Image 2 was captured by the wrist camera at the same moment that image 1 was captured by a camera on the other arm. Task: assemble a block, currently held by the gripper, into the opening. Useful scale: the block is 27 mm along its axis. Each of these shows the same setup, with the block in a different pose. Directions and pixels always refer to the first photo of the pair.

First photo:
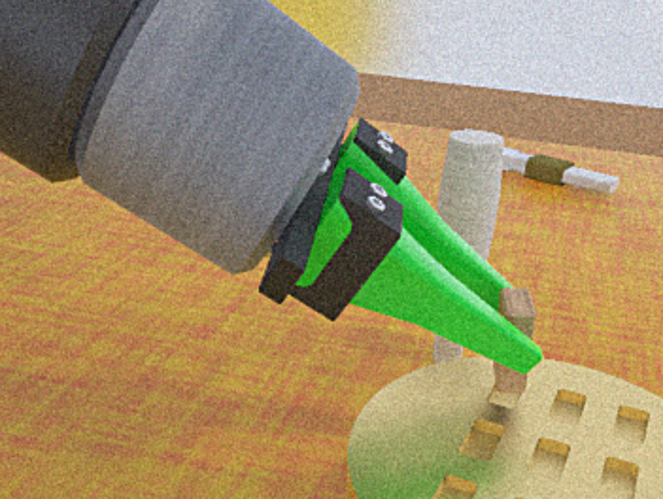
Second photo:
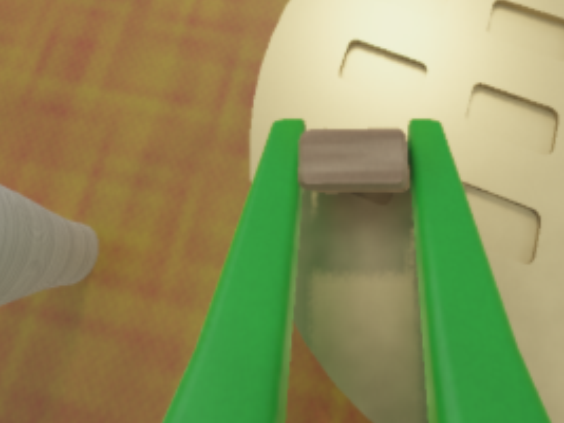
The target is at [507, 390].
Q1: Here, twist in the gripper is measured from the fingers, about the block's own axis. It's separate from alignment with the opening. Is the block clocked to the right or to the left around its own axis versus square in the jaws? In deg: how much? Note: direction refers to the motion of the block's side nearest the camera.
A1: 0°
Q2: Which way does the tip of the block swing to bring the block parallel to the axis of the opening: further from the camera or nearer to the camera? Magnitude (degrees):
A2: further, 1°
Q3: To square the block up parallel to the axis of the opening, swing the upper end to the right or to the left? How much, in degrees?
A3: right, 4°
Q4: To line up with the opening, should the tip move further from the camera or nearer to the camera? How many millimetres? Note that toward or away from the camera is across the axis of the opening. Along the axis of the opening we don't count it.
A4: further, 2.6 mm
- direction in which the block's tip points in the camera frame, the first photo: [0.00, 0.81, 0.58]

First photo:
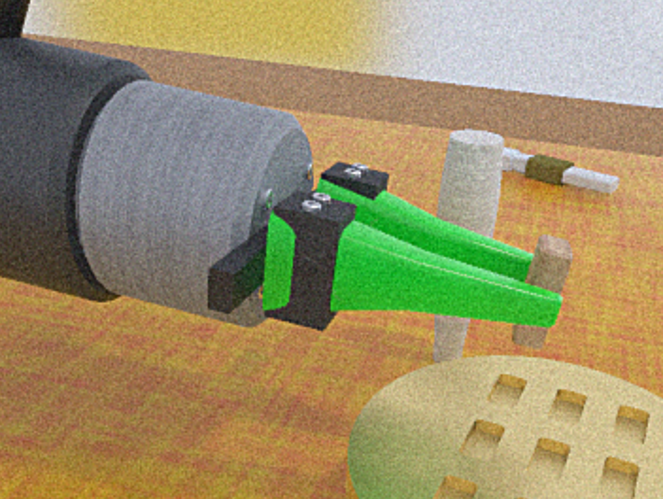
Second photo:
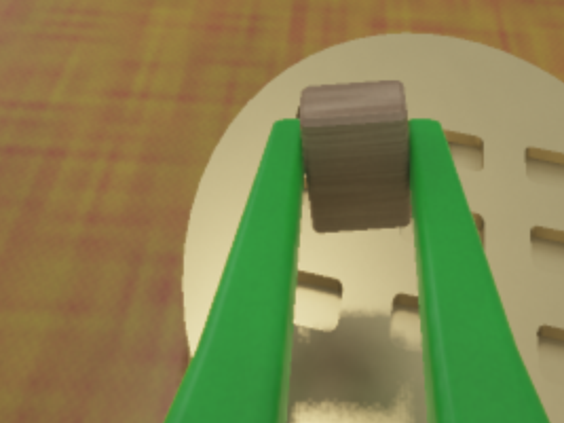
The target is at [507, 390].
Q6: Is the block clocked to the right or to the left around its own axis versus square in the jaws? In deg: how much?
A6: right, 2°
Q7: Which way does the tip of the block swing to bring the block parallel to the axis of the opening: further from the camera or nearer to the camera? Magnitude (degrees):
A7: further, 8°
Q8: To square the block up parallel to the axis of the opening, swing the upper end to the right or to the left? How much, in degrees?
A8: left, 6°
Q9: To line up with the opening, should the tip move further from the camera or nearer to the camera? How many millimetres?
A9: further, 11.0 mm
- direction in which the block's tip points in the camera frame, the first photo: [-0.19, 0.84, 0.50]

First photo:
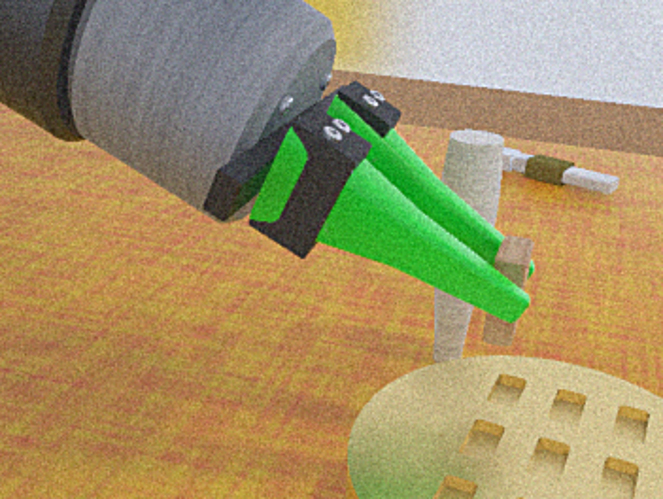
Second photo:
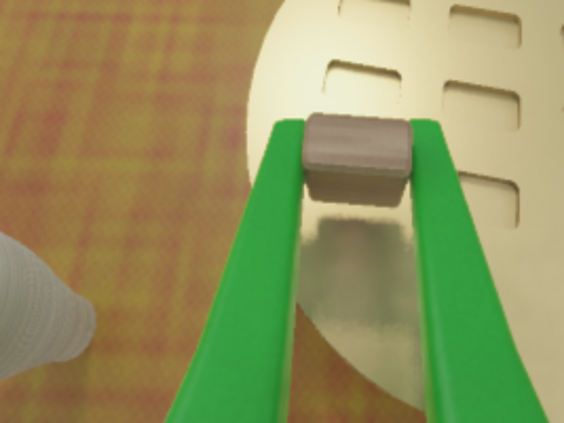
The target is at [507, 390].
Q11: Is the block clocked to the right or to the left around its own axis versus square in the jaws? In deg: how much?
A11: left, 4°
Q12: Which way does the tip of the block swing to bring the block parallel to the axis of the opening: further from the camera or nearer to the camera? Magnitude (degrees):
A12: 0°
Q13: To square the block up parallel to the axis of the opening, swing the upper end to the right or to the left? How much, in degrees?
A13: 0°
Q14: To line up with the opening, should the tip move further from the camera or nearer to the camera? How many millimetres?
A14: further, 1.5 mm
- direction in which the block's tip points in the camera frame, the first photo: [-0.06, 0.80, 0.60]

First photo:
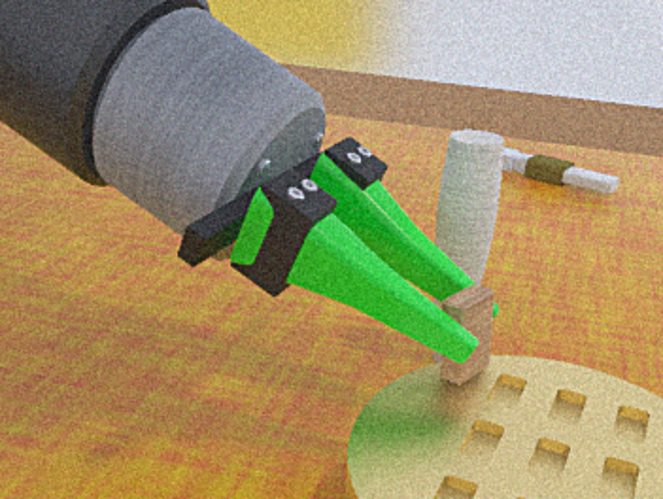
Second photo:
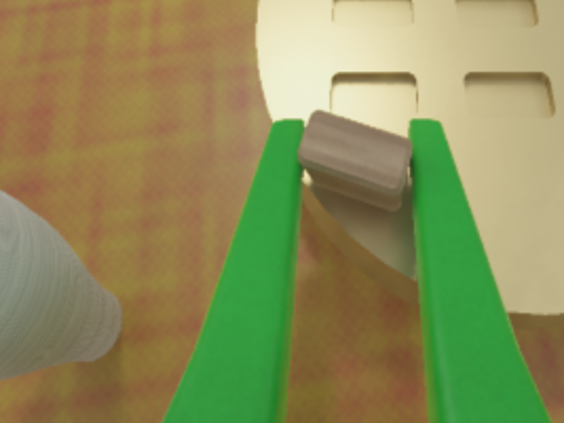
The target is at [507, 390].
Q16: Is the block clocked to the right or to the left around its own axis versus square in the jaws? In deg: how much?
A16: left, 17°
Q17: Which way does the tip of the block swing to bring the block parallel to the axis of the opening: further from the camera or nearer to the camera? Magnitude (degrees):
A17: further, 3°
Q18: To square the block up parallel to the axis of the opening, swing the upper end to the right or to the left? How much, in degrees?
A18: right, 6°
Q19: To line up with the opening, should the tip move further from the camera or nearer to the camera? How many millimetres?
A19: nearer, 5.6 mm
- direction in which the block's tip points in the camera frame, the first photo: [0.02, 0.84, 0.54]
